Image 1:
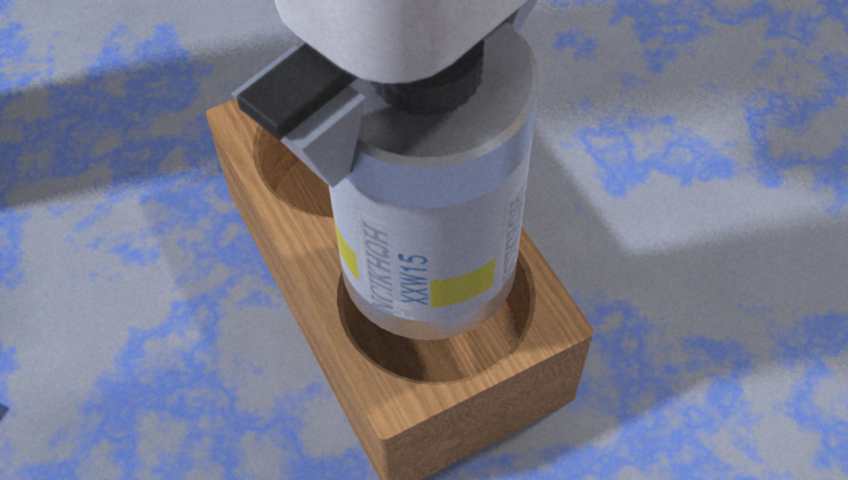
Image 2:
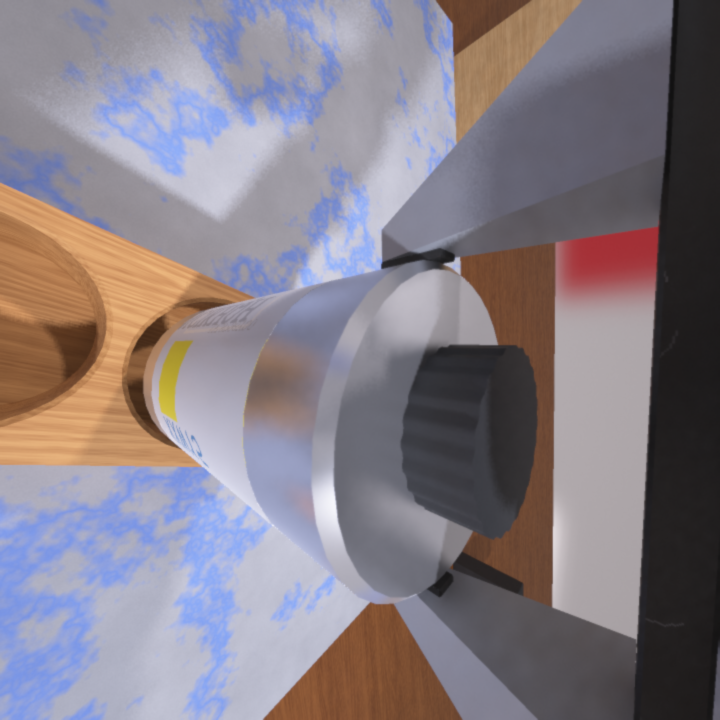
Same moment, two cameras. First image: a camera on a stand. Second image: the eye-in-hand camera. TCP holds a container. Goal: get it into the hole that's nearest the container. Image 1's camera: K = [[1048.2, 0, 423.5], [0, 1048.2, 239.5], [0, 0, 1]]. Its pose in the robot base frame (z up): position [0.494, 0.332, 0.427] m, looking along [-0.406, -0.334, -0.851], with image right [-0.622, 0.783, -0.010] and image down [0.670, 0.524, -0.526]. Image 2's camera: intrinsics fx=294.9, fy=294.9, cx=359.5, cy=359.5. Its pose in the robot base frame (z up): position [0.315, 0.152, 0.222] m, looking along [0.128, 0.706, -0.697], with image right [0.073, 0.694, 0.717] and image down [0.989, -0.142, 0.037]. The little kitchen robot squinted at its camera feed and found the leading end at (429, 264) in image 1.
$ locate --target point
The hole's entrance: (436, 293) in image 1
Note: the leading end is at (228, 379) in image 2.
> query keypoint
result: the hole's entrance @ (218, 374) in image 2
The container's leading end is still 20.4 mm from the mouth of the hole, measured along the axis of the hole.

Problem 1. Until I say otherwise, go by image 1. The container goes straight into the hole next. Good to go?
Yes. It's lined up and straight, so push it straight in.
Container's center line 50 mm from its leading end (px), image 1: (427, 189)
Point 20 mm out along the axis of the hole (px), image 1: (436, 267)
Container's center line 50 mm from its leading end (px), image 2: (287, 392)
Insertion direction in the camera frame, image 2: [-0.72, -0.04, 0.70]
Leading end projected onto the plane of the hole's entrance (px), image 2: (212, 376)
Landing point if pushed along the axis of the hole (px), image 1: (429, 290)
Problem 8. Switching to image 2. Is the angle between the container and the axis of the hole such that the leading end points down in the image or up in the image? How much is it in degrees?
0 deg
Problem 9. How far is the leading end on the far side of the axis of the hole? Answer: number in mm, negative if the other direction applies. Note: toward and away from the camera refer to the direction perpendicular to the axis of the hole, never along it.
-2
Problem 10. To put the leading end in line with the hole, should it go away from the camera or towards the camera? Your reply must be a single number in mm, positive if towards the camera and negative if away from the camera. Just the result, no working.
-2
